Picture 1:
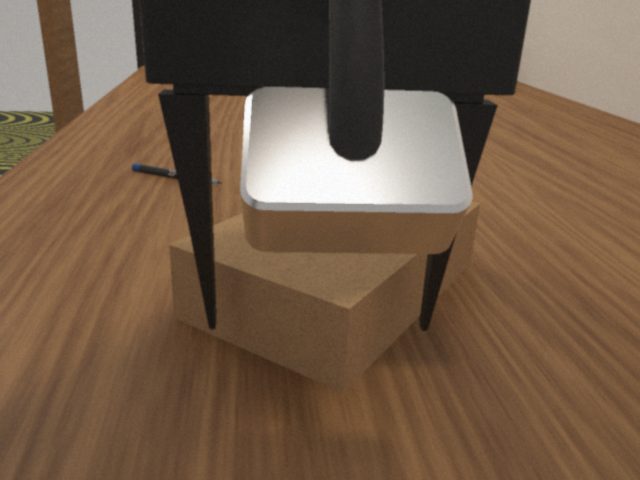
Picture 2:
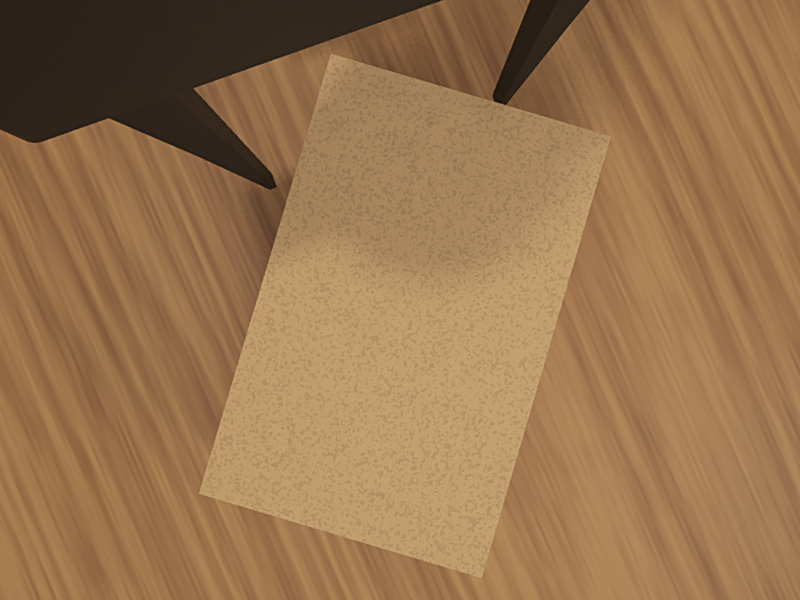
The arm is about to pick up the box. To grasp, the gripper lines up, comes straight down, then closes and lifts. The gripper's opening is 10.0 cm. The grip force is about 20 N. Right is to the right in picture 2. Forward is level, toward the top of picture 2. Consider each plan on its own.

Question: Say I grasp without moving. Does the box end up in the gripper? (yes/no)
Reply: no

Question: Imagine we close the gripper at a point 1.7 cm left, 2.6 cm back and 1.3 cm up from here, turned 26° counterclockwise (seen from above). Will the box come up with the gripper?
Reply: No

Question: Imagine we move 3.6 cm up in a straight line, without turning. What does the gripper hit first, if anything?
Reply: Nothing
